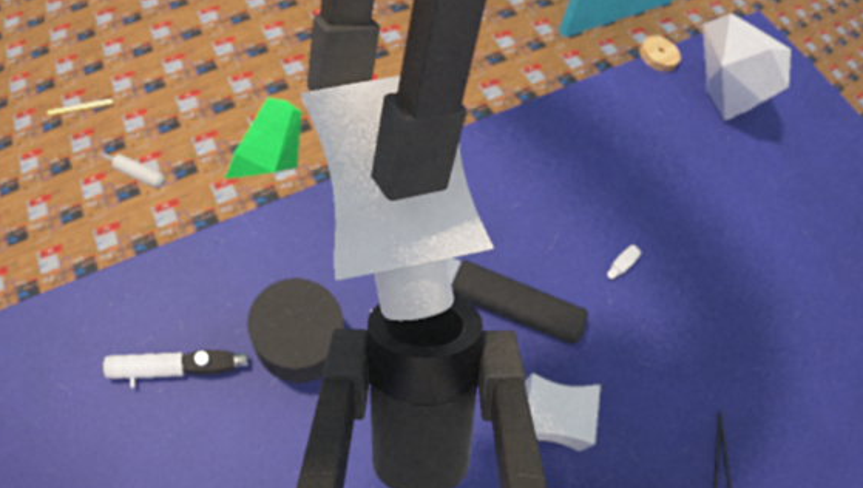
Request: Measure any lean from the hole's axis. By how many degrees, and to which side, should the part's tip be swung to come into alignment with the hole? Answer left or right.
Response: 11 degrees, left

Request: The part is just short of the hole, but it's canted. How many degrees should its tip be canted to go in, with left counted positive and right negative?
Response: +11°

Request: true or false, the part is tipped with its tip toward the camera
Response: true

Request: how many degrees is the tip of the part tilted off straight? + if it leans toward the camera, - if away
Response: +18°

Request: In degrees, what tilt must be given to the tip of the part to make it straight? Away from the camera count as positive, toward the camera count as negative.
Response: +18°

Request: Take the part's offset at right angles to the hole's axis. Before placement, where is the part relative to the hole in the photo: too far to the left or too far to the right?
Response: It's too far to the left.

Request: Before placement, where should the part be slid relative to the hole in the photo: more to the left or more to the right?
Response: It should be slid more to the right.

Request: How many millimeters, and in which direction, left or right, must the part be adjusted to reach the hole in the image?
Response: 1.6 mm, right
